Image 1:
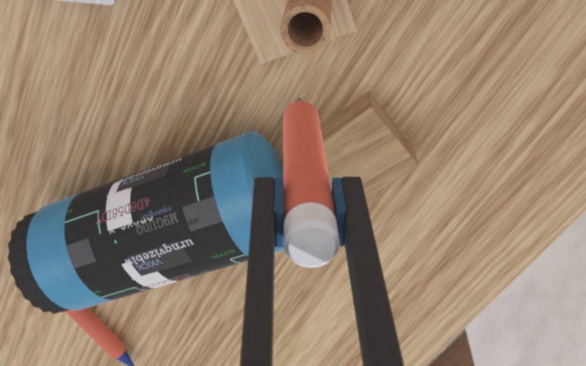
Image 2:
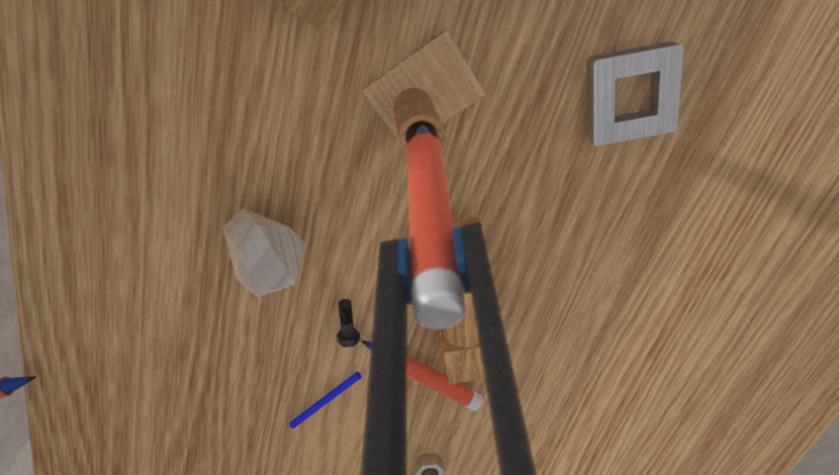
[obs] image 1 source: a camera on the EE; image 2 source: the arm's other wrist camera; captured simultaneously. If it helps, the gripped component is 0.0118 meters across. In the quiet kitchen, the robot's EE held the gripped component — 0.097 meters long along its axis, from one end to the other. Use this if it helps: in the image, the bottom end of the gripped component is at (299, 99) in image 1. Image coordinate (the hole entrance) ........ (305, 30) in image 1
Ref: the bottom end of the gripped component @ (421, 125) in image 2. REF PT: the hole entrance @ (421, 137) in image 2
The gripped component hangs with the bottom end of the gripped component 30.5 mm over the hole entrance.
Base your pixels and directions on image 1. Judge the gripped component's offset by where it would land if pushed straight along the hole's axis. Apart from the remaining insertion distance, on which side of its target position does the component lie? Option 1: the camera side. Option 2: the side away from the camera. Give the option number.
2

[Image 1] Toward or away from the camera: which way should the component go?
Toward the camera

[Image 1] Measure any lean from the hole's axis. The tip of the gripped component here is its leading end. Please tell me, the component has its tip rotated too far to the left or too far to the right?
Too far to the left.

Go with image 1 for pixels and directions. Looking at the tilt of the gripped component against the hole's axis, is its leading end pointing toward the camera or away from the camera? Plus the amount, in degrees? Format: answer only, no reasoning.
Away, 7°

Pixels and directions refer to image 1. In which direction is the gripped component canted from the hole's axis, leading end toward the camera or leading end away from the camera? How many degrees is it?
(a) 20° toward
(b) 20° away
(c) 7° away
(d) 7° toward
c
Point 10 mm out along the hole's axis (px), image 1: (304, 39)
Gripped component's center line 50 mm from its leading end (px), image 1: (304, 155)
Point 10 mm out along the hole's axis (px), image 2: (424, 145)
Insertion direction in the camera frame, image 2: [-0.09, -0.49, 0.87]
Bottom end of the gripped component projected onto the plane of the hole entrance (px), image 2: (415, 102)
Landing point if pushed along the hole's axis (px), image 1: (303, 68)
